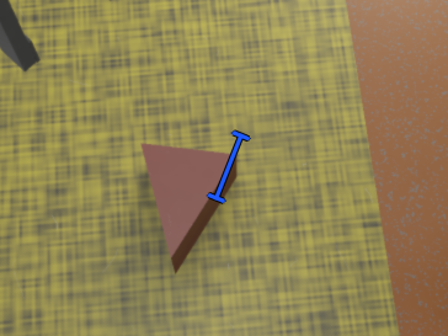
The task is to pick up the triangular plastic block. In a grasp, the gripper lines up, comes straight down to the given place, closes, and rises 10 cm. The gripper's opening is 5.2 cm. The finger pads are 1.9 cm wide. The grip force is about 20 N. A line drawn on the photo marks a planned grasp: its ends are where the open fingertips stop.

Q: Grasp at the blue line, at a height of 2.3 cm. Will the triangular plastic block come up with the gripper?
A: No.
